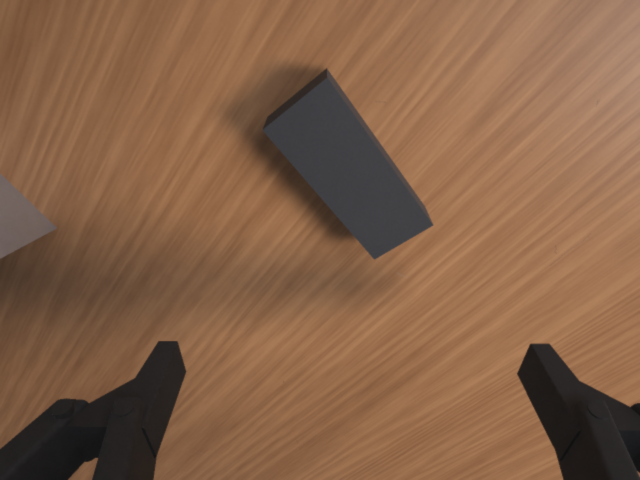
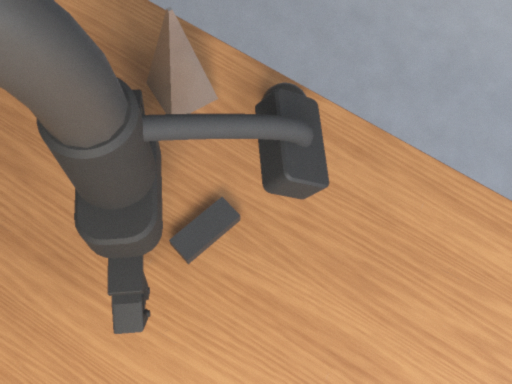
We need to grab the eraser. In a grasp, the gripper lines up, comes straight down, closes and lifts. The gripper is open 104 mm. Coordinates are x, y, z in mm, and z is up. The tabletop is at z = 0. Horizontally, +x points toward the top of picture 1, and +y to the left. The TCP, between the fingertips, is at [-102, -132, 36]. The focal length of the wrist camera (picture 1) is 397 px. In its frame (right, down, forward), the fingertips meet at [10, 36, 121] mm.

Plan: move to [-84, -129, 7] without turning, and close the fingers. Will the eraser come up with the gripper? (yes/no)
no

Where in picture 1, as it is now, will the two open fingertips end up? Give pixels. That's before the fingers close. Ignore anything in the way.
[189, 254] and [493, 255]
